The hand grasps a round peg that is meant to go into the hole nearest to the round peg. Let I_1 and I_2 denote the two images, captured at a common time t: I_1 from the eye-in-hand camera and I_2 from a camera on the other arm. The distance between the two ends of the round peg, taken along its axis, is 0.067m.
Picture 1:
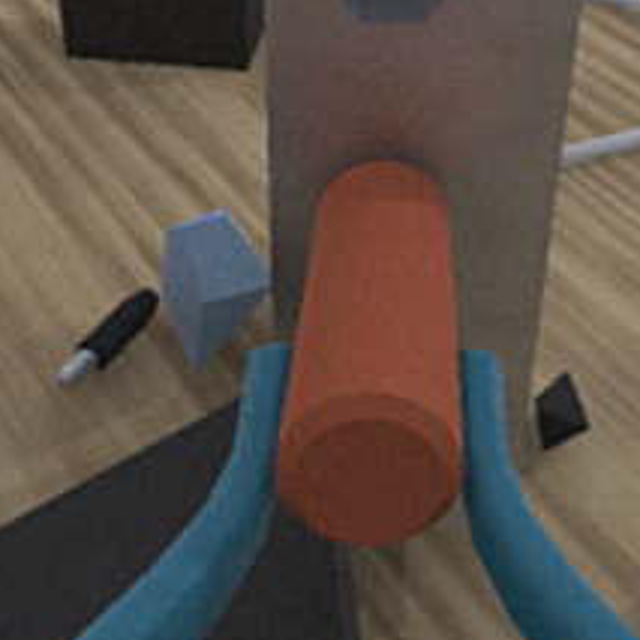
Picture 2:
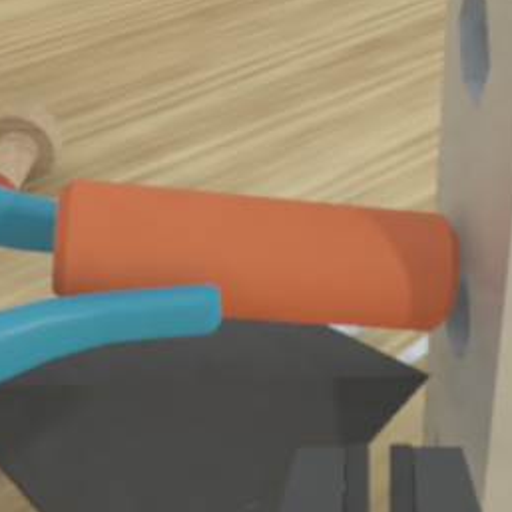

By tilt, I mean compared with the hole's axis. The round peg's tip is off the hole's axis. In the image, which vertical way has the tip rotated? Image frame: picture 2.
Down
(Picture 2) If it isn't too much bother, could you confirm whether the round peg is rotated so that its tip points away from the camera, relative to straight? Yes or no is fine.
Yes
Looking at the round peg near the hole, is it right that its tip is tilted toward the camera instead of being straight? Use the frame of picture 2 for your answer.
No
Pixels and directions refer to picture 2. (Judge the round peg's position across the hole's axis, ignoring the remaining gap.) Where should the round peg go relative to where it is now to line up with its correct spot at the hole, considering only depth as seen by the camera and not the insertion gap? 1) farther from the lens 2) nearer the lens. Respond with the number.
1
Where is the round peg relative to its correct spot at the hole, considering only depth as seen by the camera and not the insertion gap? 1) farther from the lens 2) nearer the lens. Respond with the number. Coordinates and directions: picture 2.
2
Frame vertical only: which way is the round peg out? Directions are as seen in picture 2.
Toward the top
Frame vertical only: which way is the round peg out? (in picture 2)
Toward the top
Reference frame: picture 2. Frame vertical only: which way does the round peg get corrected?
Toward the bottom
